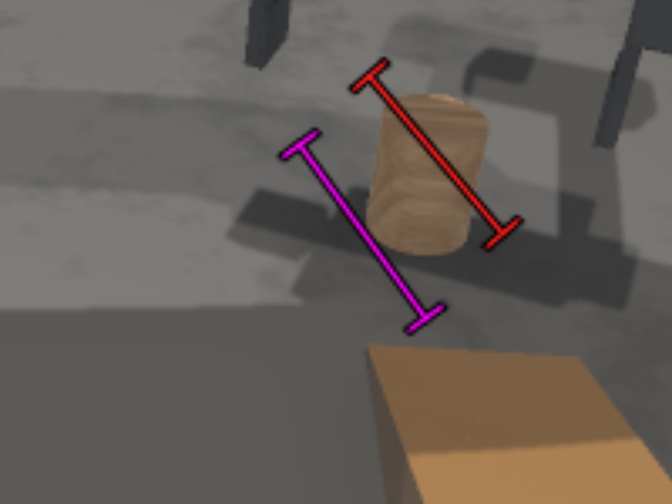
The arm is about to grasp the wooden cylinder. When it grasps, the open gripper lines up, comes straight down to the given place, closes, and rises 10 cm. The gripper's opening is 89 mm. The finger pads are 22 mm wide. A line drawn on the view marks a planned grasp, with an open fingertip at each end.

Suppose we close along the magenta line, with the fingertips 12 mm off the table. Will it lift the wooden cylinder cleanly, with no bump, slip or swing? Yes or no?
No
